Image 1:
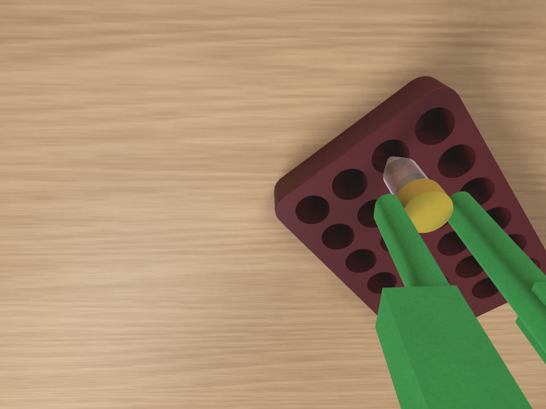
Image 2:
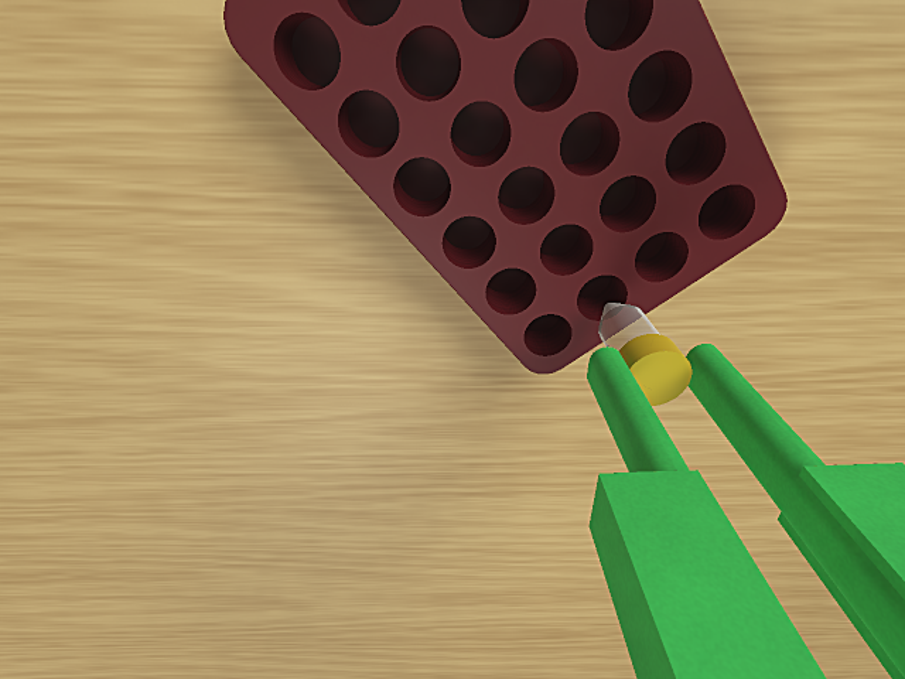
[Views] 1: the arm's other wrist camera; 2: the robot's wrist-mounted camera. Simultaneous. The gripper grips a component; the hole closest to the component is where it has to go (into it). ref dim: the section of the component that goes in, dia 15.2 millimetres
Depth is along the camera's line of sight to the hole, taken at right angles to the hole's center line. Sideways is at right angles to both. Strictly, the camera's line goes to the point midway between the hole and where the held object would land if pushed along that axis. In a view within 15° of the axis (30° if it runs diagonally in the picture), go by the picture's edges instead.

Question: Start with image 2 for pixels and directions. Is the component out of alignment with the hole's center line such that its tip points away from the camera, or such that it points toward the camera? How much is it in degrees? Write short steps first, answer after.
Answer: If it were straight, the component would be seen about 32° from end-on
It's seen about 32° from end-on
Its rear end leans 32 - 32 = 0°
Answer: 0°
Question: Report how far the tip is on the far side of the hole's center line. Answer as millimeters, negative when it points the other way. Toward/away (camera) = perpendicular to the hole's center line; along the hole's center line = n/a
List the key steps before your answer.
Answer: Image 2: tip at [609, 307], hole at [602, 298]
Image 1: tip at [391, 160], hole at [390, 157]
Let g be the gap along the axis, d the offset away from image 2's camera, and s the offset to the right in image 2
s ≈ 0.5 mm
In image 2 it looks 4.0 mm out along the axis: 0.51 g + 0.86 d = 4.0
In image 1 it looks 1.4 mm out along the axis: 0.52 g - 0.86 d - 0.02 s = 1.4
Solving: g = 5.3 mm, d = 1.5 mm
Answer: 1.5
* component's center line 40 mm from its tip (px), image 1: [423, 206]
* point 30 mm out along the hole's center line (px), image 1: [412, 188]
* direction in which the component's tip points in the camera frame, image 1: [-0.02, -0.54, 0.84]
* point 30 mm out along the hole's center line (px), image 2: [629, 340]
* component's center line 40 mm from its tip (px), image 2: [651, 371]
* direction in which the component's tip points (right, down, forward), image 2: [-0.02, -0.54, 0.84]
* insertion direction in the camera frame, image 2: [-0.02, -0.54, 0.84]
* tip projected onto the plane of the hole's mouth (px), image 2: [605, 300]
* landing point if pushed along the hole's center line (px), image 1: [388, 155]
